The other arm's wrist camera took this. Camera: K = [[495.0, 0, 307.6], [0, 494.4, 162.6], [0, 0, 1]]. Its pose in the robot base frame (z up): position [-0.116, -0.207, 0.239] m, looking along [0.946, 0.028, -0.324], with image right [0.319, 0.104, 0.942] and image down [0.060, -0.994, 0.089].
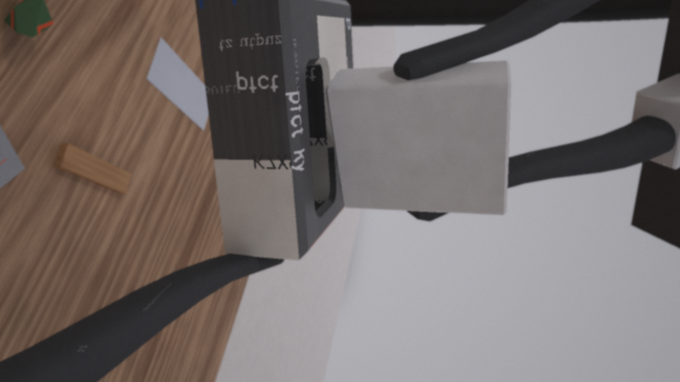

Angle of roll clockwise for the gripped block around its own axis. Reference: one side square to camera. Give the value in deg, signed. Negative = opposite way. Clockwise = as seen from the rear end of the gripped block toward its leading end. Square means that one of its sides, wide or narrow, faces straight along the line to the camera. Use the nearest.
-27
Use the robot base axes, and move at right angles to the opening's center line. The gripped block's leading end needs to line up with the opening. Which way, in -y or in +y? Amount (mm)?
0 mm
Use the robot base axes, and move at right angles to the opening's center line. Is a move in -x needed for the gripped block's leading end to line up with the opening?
yes
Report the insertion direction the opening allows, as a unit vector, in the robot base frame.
[0.02, -0.07, -1.00]
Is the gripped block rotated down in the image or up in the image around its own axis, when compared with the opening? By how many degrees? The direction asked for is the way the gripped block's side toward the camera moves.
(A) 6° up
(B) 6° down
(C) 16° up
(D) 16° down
D
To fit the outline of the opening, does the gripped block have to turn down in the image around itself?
no
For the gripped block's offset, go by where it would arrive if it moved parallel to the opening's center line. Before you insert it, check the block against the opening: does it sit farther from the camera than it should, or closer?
Farther
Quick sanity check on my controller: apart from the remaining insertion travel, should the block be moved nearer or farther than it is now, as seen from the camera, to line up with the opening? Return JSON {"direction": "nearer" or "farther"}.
{"direction": "nearer"}
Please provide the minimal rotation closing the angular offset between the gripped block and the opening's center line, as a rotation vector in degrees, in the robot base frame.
[0, 0, 0]
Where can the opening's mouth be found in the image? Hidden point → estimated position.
[322, 137]
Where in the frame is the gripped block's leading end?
[341, 140]
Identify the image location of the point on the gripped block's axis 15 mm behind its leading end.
[420, 140]
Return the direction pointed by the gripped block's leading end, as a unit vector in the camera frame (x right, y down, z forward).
[-0.94, -0.01, 0.34]
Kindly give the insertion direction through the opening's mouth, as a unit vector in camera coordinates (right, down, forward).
[-0.94, -0.01, 0.34]
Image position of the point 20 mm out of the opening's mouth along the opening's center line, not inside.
[431, 136]
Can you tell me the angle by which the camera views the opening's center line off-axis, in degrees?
72°
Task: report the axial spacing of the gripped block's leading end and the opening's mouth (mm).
3 mm
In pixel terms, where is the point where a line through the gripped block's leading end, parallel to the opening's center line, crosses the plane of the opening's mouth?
[326, 140]
